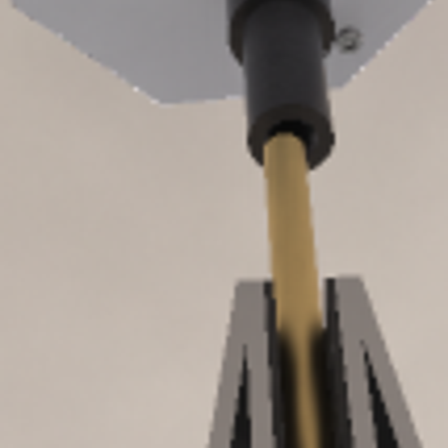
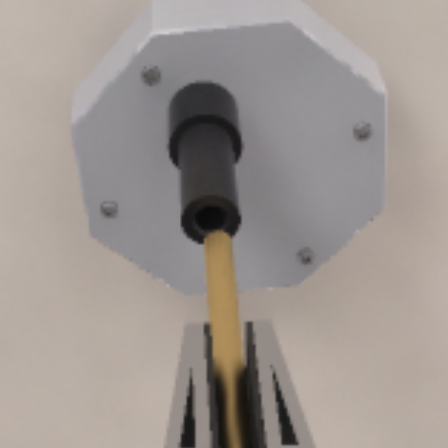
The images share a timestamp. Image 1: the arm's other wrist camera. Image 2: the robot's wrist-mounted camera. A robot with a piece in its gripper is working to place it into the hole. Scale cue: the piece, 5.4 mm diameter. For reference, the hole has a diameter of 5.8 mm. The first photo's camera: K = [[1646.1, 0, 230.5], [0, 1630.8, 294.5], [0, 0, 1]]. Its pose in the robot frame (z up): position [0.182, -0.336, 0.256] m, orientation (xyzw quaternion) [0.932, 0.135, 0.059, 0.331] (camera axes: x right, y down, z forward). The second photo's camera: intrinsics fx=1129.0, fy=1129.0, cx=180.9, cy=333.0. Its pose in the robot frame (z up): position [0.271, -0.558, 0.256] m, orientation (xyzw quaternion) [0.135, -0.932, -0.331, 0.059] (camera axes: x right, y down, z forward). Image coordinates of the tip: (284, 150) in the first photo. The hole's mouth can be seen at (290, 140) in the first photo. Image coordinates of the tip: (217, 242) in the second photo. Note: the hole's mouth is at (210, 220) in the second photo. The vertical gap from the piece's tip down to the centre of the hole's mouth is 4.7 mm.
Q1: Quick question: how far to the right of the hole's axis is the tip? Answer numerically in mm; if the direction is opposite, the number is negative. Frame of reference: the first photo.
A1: -1

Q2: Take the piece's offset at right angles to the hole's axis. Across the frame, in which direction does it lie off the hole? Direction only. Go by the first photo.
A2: left
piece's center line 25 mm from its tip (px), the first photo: (294, 271)
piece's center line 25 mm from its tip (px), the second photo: (224, 327)
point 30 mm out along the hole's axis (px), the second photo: (218, 320)
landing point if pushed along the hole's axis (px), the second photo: (216, 227)
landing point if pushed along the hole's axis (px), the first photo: (282, 130)

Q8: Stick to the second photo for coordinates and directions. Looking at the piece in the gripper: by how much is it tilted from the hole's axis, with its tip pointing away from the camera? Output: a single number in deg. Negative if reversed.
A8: 0

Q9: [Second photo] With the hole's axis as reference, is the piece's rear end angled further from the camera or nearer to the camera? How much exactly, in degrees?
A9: 0°
